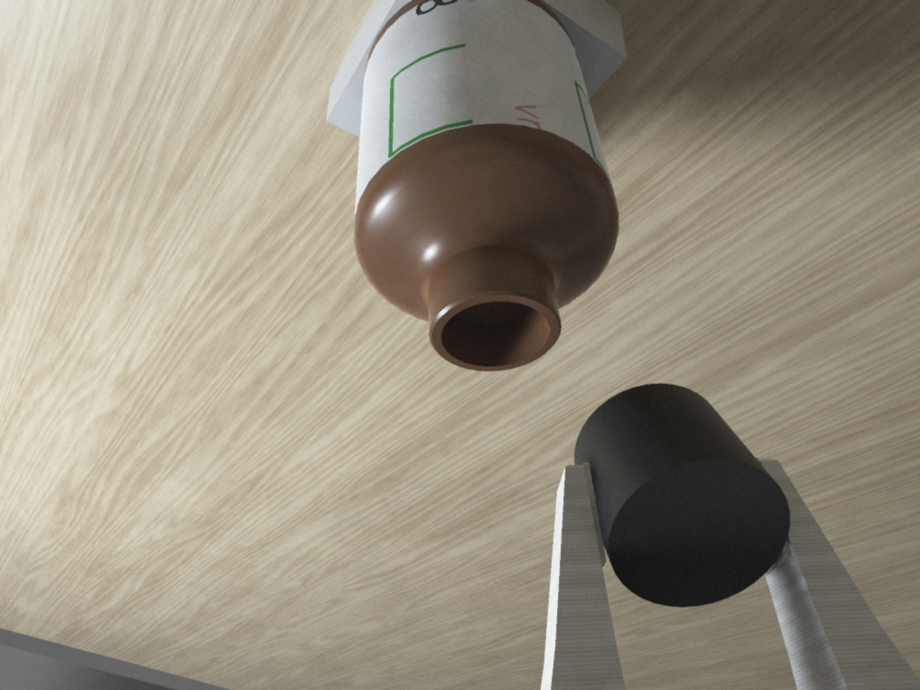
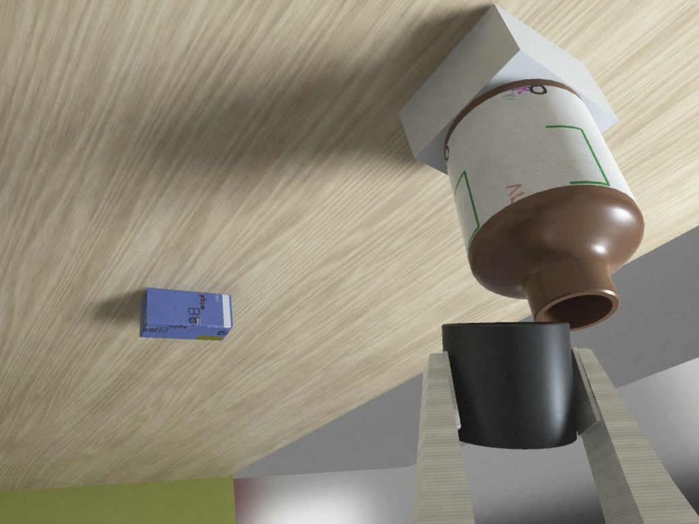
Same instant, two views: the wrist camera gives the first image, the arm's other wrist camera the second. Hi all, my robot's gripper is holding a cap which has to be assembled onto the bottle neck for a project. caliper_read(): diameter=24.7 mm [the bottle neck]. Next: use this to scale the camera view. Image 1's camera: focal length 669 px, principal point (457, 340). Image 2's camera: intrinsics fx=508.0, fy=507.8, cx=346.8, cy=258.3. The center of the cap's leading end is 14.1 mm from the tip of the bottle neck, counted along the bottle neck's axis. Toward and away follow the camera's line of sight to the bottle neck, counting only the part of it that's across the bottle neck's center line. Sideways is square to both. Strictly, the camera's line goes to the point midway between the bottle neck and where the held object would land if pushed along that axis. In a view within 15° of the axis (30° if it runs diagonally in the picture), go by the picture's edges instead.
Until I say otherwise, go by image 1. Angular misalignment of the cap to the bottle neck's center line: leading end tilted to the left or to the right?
left

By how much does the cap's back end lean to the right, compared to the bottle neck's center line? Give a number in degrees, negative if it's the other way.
7

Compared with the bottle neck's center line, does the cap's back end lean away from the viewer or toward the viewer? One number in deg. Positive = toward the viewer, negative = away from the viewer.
30

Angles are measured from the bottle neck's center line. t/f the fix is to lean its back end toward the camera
false

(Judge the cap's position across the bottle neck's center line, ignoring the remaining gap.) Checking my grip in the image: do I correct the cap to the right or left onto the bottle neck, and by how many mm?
Left, 25.0 mm

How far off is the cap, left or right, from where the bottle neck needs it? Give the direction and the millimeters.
25.0 mm right

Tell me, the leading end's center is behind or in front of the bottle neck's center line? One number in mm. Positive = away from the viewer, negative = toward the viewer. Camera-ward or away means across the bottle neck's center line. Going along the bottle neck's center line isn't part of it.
27.4

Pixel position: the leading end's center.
(648, 449)

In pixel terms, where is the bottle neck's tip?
(495, 336)

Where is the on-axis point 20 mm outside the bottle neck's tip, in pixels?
(504, 431)

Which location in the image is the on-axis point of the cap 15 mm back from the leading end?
(674, 495)

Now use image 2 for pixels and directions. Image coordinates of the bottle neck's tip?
(576, 313)

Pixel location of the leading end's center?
(503, 323)

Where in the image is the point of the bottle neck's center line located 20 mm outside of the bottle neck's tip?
(599, 375)

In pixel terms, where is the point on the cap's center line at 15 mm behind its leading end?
(506, 385)

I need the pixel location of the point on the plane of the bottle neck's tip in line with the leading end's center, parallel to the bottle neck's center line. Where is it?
(491, 276)

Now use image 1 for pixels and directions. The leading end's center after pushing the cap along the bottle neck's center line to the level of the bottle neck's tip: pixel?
(634, 390)

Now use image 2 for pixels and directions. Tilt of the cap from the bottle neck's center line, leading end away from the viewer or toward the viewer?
toward

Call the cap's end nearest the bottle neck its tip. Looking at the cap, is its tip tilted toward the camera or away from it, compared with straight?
toward

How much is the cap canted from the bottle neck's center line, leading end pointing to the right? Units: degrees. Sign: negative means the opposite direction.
13
